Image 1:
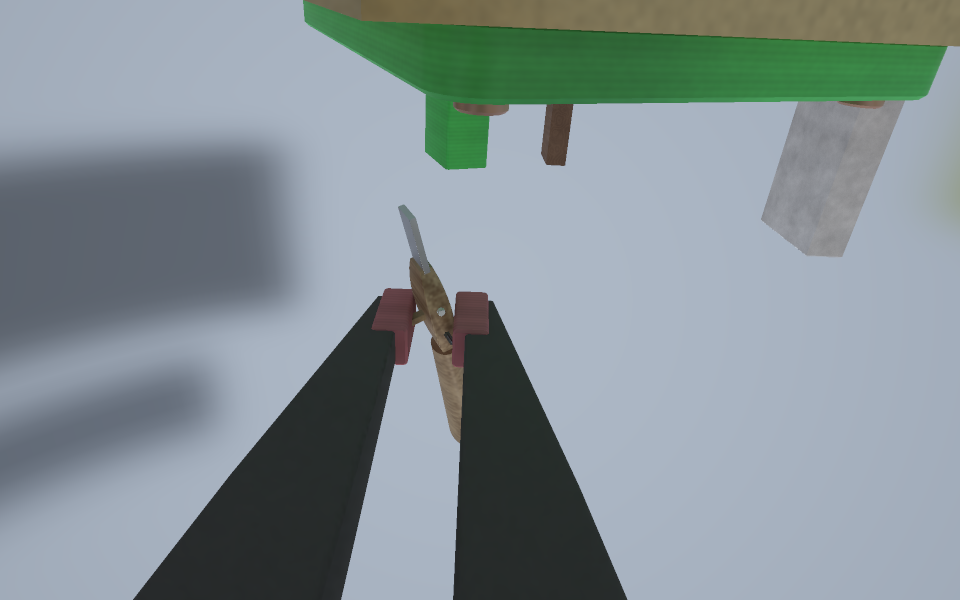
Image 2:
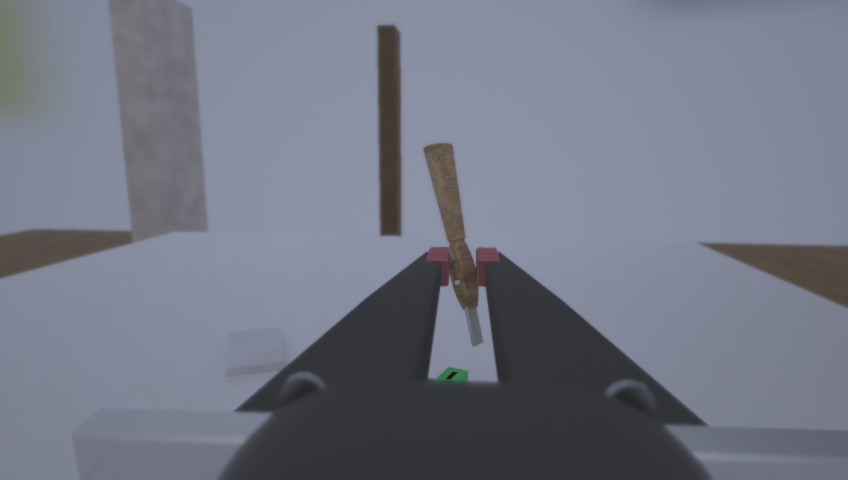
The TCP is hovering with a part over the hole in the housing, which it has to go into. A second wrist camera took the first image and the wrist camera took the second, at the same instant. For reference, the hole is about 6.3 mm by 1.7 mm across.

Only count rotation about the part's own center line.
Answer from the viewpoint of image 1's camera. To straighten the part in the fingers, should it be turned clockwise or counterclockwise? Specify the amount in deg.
Clockwise, 27.8°
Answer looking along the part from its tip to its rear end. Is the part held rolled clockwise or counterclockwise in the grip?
Counterclockwise
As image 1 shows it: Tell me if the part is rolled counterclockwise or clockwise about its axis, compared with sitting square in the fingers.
Counterclockwise
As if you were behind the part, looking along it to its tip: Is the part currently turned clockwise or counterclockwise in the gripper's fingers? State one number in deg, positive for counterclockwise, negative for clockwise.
-27.8
